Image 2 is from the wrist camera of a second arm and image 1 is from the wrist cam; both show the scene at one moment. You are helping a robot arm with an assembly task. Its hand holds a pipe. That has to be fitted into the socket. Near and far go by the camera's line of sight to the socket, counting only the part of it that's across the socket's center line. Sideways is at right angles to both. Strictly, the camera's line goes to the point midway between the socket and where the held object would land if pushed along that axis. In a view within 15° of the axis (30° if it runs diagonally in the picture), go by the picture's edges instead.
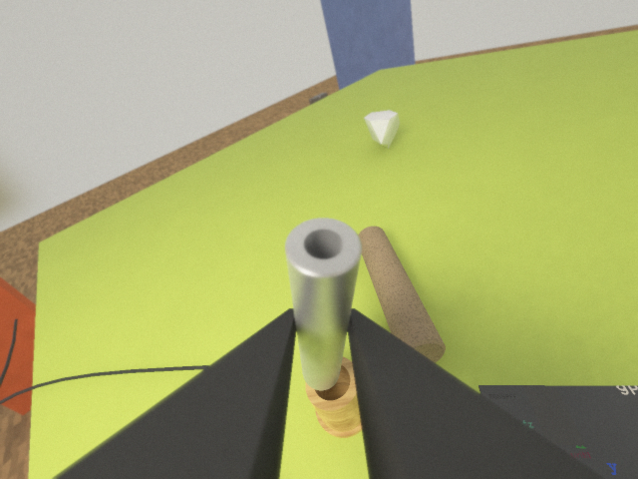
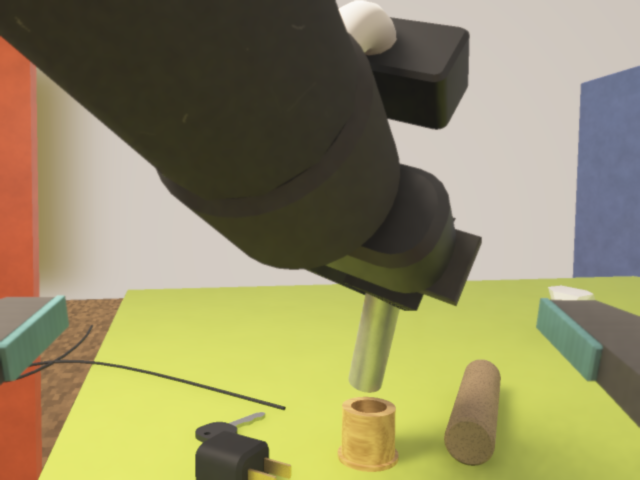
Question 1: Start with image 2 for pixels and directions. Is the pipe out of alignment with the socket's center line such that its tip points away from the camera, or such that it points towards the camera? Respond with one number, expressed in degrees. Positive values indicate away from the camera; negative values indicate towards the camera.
18
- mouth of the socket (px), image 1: (331, 381)
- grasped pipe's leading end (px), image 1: (321, 370)
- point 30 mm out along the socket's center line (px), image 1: (315, 348)
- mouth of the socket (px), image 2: (368, 406)
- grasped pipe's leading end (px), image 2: (365, 381)
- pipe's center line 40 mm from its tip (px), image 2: (379, 317)
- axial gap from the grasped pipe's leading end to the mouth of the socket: 13.4 mm
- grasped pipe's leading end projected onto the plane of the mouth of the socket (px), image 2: (364, 406)
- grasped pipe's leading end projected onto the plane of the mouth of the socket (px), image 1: (328, 383)
